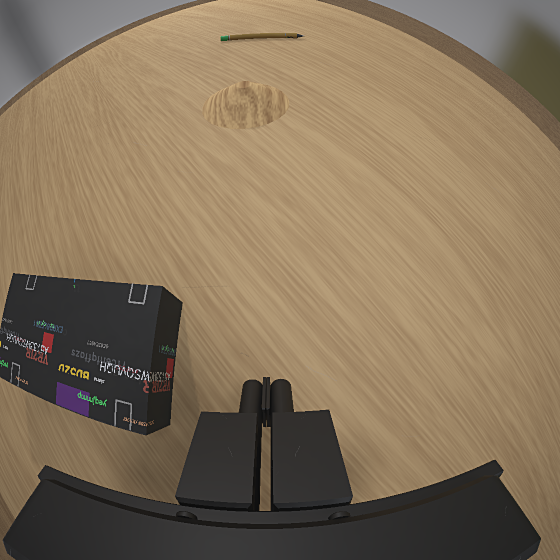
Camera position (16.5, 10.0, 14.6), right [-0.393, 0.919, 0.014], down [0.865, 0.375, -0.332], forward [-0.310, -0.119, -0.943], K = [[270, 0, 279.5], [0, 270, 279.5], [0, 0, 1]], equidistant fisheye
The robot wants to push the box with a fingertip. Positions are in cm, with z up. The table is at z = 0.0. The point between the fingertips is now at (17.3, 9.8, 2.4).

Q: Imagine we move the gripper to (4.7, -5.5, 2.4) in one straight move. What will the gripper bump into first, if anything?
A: Nothing

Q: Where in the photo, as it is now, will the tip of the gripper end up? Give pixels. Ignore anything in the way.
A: (155, 125)
